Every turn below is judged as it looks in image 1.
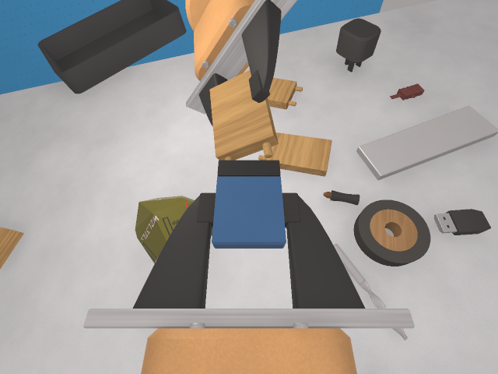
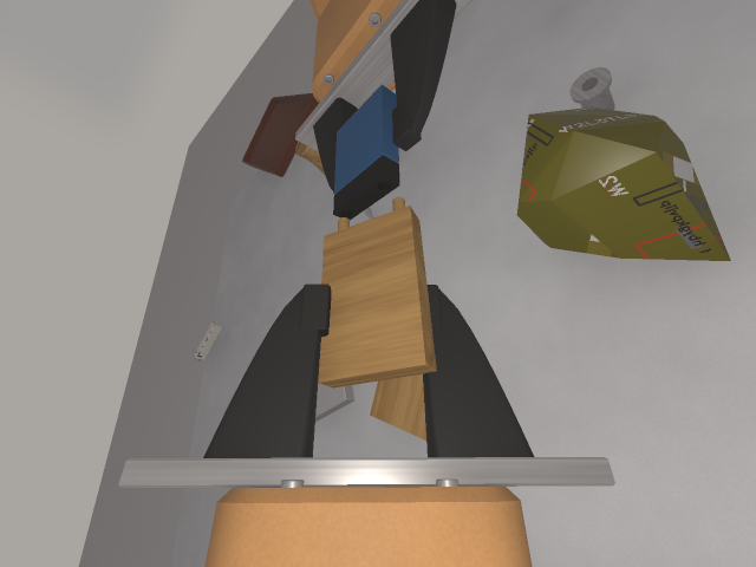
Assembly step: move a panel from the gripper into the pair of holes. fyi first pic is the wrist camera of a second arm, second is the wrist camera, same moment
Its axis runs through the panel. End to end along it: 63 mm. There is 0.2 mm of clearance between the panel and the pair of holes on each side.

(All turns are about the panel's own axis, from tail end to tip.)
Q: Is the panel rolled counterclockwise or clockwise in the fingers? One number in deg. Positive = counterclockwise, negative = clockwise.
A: -27.8

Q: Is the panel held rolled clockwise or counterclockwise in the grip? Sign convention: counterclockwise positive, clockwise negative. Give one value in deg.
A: -27.8
